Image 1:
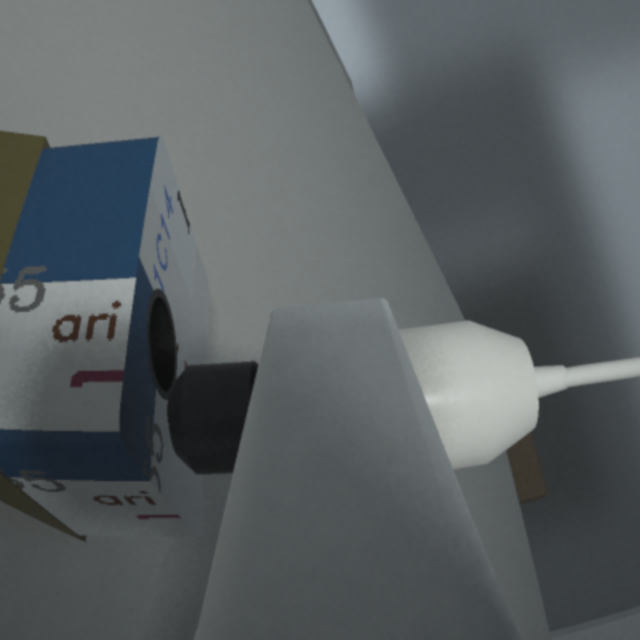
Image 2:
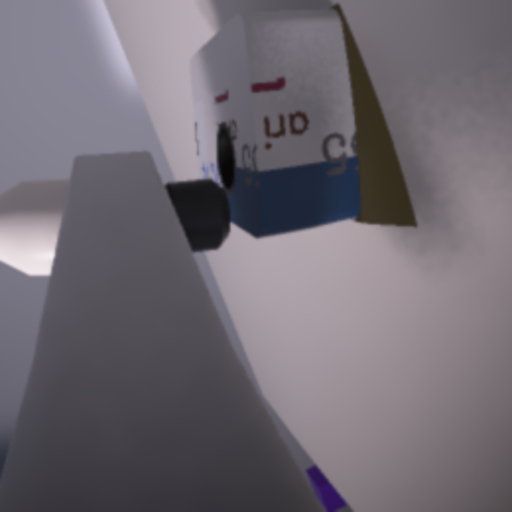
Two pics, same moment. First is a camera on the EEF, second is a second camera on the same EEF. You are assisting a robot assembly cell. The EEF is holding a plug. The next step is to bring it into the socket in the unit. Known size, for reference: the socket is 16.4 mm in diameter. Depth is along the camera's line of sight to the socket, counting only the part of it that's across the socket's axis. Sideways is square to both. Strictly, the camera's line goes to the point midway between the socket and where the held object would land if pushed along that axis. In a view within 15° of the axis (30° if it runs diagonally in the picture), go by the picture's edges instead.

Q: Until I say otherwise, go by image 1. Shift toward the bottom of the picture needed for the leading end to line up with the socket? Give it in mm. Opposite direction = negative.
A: -12.0
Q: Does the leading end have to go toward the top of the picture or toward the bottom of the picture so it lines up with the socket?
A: Up
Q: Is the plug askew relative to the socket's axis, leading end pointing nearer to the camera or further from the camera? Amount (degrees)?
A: 0 deg
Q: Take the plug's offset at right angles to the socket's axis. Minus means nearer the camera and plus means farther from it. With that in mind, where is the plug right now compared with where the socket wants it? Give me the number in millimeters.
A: -18.8 mm
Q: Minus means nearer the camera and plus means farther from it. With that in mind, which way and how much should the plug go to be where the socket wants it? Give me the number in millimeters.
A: +18.8 mm
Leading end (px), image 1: (178, 420)
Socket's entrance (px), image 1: (162, 344)
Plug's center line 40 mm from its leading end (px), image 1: (463, 394)
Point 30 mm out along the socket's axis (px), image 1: (338, 331)
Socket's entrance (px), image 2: (225, 158)
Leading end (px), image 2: (223, 212)
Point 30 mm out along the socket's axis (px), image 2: (110, 169)
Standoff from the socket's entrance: 6.4 mm
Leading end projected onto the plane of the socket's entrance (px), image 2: (252, 208)
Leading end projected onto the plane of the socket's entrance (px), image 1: (134, 421)
